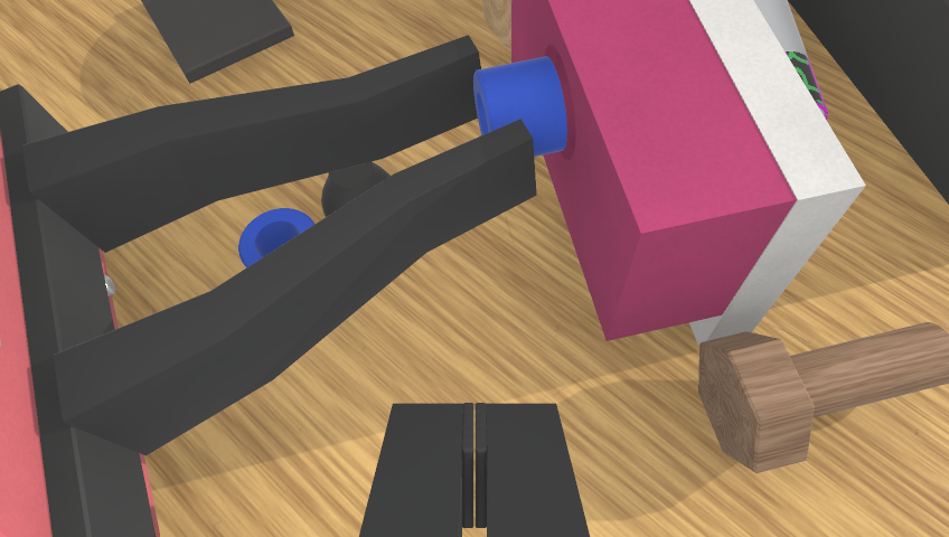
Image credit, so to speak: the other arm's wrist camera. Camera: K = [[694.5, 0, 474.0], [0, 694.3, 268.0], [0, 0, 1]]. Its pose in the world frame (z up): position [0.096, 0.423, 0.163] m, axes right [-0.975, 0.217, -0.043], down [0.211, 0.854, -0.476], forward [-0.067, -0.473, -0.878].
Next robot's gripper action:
It's lined up and straight, so push it straight in.
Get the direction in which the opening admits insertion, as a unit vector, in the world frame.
[-1.00, 0.00, 0.00]
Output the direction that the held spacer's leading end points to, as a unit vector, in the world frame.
[-1.00, 0.00, 0.00]
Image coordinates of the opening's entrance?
(558, 103)
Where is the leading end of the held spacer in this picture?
(553, 104)
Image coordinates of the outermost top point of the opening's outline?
(550, 54)
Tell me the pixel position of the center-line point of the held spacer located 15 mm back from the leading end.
(485, 118)
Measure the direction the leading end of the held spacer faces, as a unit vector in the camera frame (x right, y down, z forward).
[0.98, -0.21, 0.06]
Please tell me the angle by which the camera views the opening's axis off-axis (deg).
77°
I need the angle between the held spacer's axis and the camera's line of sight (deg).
77°
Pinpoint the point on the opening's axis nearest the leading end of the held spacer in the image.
(553, 104)
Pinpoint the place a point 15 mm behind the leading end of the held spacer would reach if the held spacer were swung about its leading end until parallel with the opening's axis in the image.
(485, 118)
